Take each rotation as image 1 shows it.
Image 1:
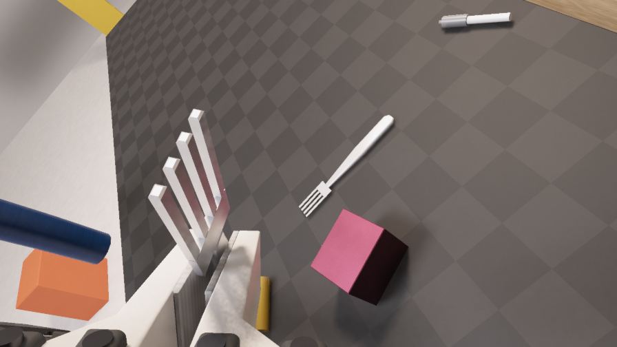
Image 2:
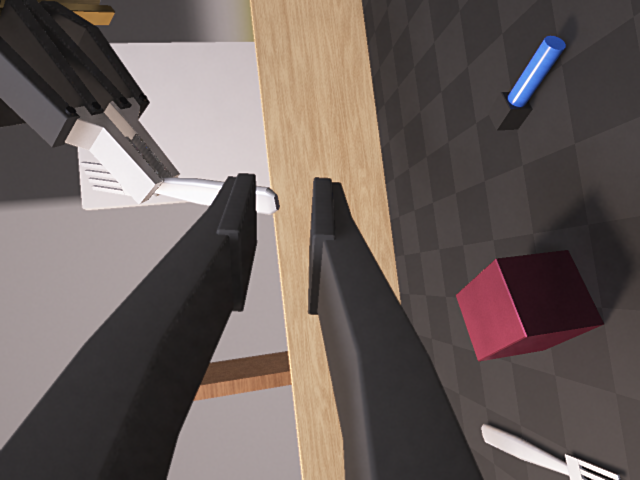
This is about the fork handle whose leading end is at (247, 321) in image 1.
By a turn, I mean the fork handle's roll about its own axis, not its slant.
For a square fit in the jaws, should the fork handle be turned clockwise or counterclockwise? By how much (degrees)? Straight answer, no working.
11° counterclockwise

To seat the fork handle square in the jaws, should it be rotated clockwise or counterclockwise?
counterclockwise

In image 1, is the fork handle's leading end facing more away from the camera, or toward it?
away
